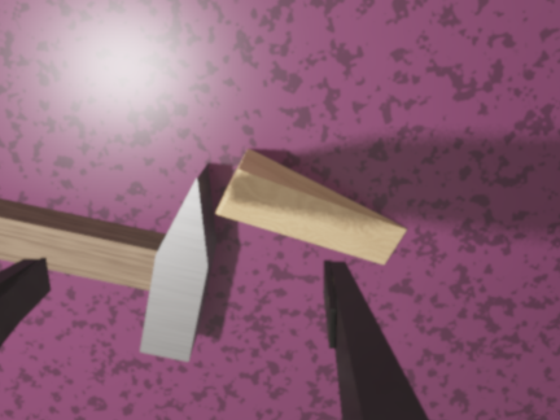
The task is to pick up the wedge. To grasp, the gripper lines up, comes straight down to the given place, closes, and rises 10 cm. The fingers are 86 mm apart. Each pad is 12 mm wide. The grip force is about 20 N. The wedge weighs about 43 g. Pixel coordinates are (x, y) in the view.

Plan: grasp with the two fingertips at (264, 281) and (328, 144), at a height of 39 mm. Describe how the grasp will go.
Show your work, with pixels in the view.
Way in: clear.
Between the pads: nothing. They close 7 mm short of it.
Answer: The fingers miss it, and close on air.
